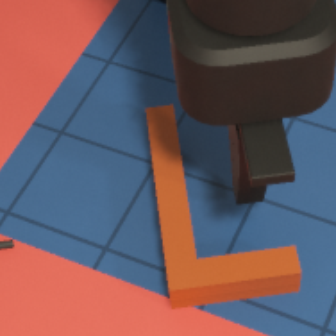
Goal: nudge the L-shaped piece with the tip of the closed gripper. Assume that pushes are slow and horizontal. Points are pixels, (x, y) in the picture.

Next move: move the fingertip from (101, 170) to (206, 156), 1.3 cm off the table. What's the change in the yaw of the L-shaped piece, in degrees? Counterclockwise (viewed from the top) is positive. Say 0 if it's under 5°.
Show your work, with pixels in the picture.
In the picture, it goes mostly right.
The center of mass is at (193, 222). Projected to the push's height, it's at (193, 217).
The push's line passes above the center of mass.
Pushing right, above the center of mass, turns it clockwise.
Answer: -29
